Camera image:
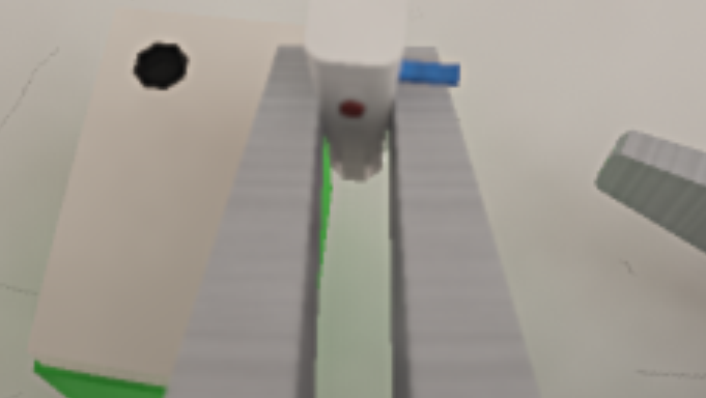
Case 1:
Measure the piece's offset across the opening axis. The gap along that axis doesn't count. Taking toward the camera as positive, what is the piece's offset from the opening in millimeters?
27 mm
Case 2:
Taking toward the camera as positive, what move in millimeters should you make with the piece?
-27 mm
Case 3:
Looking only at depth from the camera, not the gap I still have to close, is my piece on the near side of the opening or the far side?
It's on the near side.
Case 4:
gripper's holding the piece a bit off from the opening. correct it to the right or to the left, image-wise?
to the left
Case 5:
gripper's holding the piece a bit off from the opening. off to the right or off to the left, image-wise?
to the right
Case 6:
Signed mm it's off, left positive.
-25 mm
